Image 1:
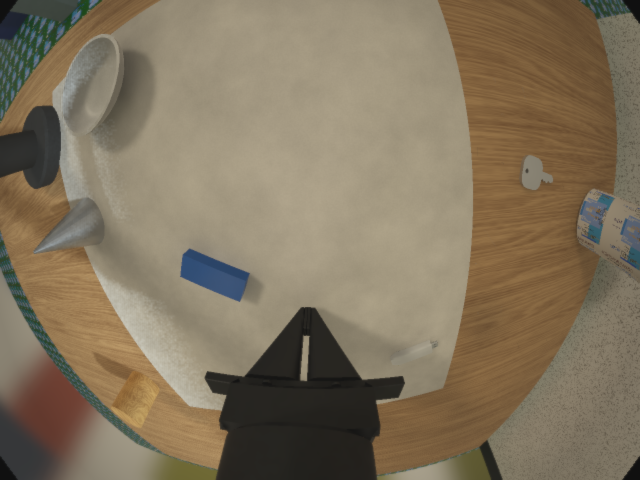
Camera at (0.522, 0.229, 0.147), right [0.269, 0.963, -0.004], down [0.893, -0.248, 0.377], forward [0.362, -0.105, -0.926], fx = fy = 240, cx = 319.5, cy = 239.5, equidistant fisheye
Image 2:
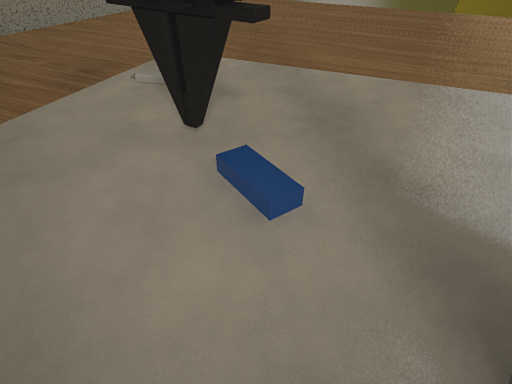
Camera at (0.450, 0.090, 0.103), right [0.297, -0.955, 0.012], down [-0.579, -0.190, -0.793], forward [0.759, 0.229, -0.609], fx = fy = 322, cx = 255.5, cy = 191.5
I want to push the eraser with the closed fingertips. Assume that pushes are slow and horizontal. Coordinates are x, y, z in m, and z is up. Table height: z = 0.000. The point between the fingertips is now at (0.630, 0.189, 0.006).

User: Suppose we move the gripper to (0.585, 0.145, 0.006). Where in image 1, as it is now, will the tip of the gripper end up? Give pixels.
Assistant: (231, 273)

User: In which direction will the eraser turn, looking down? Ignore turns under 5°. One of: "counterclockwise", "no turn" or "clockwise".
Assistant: counterclockwise

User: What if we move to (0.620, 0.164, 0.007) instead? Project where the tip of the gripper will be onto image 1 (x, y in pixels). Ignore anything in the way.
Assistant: (272, 308)
